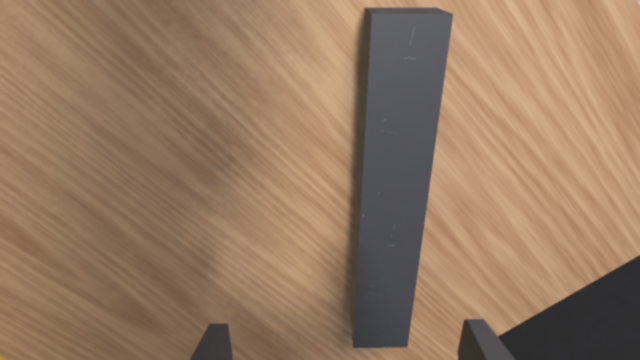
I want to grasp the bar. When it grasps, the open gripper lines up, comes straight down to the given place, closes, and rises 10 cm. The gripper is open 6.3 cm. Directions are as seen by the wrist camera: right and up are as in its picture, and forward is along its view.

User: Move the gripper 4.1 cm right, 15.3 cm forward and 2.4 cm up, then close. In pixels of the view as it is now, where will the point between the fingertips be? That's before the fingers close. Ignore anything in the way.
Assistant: [396, 209]

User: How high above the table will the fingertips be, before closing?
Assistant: 2.3 cm

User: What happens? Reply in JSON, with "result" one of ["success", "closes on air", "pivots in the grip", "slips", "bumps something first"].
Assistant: {"result": "success"}
